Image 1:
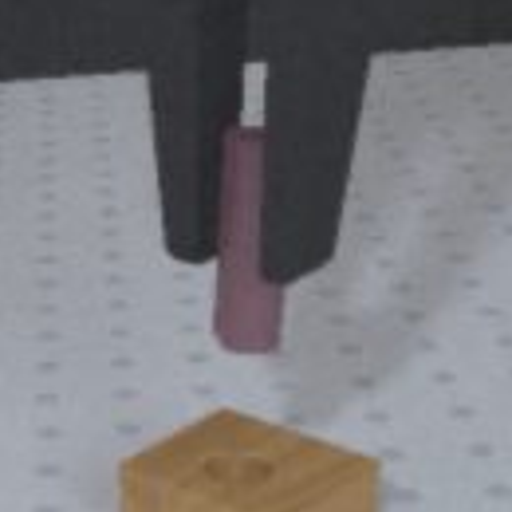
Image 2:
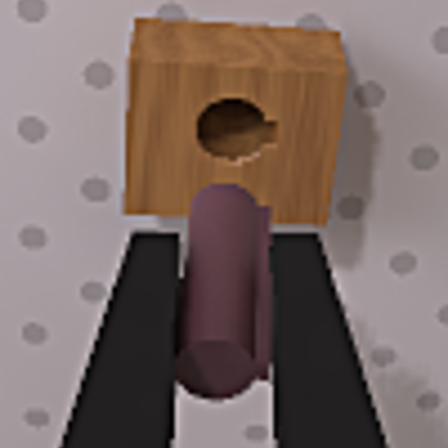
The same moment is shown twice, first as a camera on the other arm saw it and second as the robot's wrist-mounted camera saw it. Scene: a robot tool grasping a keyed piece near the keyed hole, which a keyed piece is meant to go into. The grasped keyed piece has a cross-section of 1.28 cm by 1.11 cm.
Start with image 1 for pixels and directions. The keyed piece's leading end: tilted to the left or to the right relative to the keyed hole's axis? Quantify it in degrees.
left, 2°
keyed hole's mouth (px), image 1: (238, 468)
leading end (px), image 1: (249, 342)
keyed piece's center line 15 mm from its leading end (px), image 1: (256, 262)
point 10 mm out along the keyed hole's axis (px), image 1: (240, 420)
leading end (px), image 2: (224, 211)
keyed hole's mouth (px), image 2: (232, 131)
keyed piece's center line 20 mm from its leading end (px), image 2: (219, 291)
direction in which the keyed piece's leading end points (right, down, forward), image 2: [0.03, -0.53, 0.85]
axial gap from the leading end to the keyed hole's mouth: 26 mm
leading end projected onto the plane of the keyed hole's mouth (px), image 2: (225, 132)
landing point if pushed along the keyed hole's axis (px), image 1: (244, 469)
